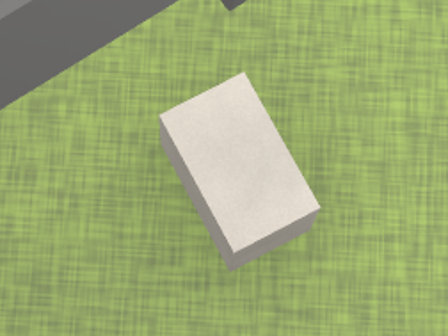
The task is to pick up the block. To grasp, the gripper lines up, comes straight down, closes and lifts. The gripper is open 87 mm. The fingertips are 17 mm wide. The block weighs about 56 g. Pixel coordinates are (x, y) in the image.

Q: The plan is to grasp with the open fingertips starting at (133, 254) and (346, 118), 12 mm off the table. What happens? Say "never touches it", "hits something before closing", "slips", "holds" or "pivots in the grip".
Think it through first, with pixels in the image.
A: Way in: clear.
The fingers overlap it by 26 mm from their tips.
Width at the pads: 33 mm
Once gripped, the pads press on it head-on.
Weight: about 56 g
Center of mass: (236, 174), 3 mm horizontally from the middle of where it's gripped
The pads can hold that.
Answer: holds
